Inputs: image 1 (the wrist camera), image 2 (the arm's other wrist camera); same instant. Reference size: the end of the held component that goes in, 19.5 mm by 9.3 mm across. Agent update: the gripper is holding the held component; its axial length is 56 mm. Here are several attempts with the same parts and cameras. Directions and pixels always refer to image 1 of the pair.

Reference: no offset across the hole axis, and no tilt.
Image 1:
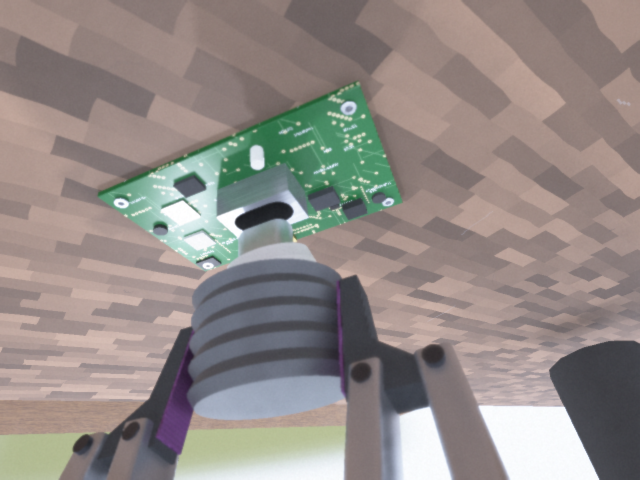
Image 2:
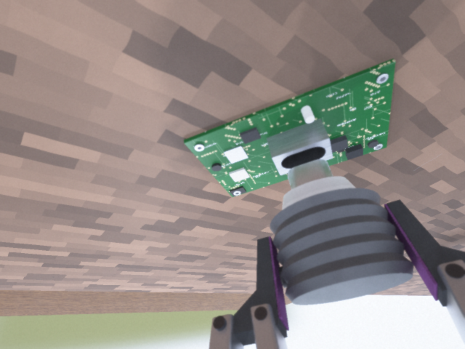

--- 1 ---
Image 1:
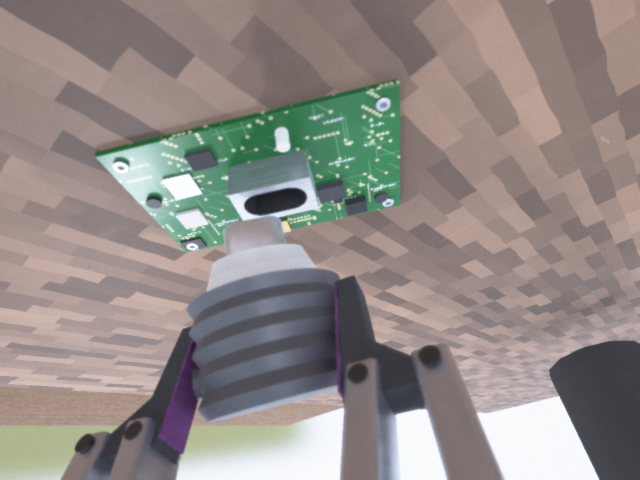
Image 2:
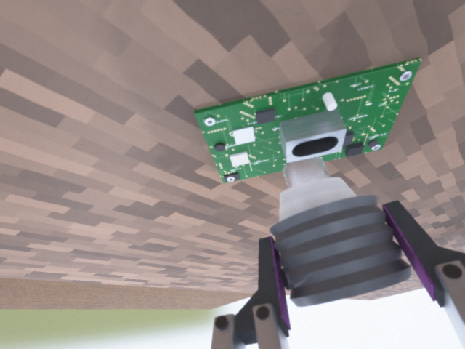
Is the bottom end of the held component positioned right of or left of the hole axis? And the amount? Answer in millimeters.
left, 9 mm

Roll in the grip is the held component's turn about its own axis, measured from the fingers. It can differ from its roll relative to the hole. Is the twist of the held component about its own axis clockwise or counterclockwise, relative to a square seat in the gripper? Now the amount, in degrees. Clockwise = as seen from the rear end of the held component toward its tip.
clockwise, 23.5°

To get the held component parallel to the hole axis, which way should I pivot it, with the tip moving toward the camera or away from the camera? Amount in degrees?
away, 8.9°

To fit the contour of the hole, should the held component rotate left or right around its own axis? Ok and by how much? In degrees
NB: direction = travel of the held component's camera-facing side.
left, 11.9°

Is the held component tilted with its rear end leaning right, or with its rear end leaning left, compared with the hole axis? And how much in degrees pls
right, 6.5°

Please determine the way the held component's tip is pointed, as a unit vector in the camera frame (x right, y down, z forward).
[-0.24, -0.89, 0.39]
